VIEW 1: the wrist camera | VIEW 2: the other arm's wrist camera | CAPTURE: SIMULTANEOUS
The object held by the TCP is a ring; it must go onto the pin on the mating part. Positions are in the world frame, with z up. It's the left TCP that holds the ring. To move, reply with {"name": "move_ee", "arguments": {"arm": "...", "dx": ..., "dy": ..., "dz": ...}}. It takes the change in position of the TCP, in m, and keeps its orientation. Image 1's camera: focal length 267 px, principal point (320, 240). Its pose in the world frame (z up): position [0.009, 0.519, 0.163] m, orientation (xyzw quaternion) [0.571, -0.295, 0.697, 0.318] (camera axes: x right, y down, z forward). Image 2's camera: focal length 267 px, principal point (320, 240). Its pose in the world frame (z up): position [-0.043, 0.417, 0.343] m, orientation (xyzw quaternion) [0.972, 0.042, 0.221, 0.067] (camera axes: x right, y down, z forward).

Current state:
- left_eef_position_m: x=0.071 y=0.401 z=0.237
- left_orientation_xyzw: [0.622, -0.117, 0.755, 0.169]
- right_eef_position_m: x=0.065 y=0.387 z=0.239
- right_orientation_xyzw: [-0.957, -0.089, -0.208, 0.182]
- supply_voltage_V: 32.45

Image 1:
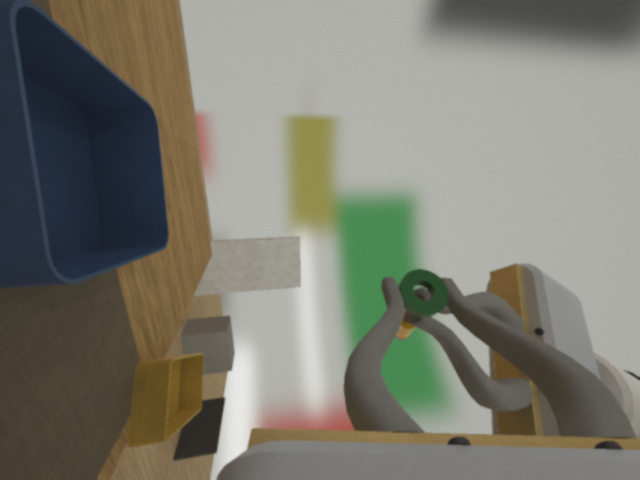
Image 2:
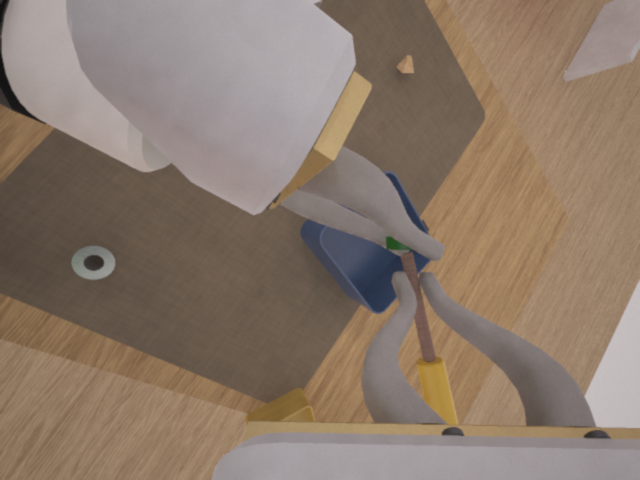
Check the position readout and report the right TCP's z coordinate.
0.239
